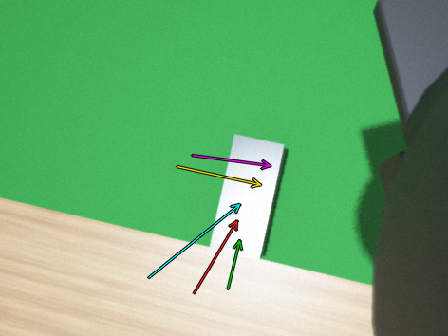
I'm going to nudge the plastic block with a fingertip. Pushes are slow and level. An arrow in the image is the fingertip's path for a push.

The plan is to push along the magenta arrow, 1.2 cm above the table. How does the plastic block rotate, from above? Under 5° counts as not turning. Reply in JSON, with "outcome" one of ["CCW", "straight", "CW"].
{"outcome": "CW"}

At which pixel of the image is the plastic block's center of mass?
[249, 197]

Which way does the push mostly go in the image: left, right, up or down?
right

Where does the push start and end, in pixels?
From [192, 155] to [269, 165]
